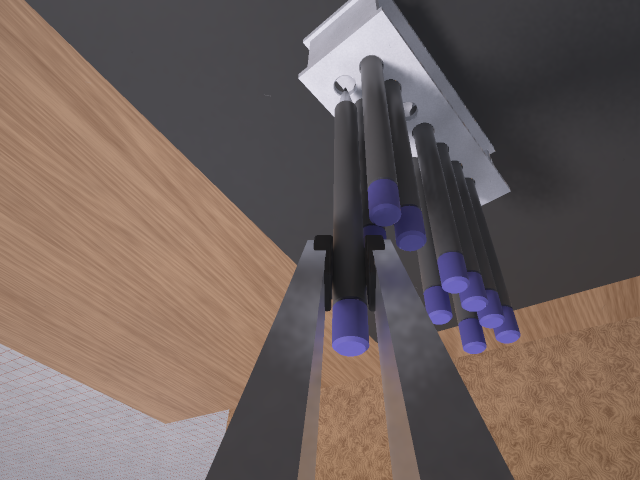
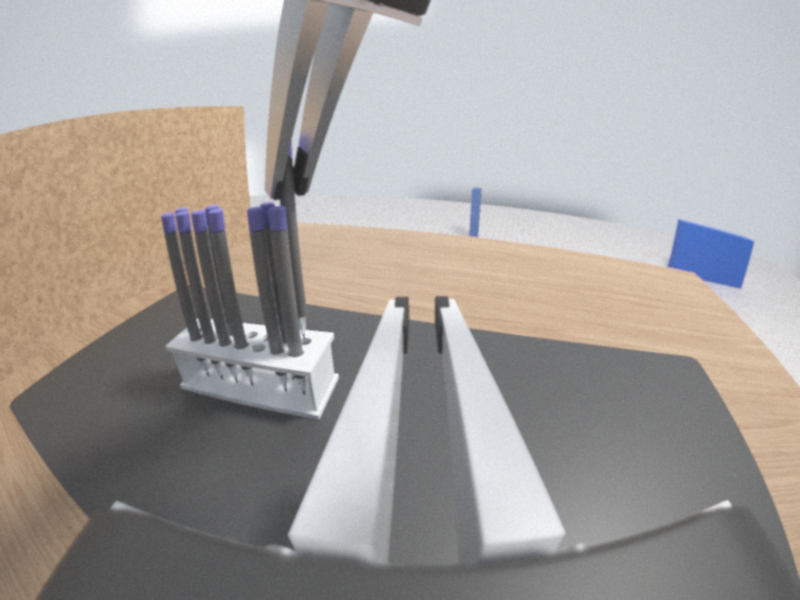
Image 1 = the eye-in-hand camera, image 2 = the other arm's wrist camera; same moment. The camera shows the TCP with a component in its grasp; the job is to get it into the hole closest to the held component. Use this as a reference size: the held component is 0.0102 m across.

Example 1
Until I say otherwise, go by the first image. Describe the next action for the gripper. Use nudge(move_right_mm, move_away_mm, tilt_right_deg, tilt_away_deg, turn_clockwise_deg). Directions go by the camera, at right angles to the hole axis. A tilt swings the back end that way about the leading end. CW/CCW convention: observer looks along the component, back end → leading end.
nudge(0.0, 0.2, 0, 0, 0)
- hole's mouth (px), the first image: [345, 86]
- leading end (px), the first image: [345, 88]
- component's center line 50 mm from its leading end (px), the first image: [346, 150]
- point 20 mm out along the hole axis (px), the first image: [345, 108]
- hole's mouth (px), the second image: [304, 341]
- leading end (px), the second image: [304, 338]
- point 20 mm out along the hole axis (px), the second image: [300, 317]
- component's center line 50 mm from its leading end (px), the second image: [295, 274]
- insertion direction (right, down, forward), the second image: [0.00, 0.90, 0.44]
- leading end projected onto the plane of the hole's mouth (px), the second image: [304, 341]
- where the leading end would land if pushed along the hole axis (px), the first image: [345, 85]
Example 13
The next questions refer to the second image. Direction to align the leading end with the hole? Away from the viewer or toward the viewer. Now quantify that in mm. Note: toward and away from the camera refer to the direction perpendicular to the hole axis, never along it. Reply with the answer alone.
away, 0.2 mm
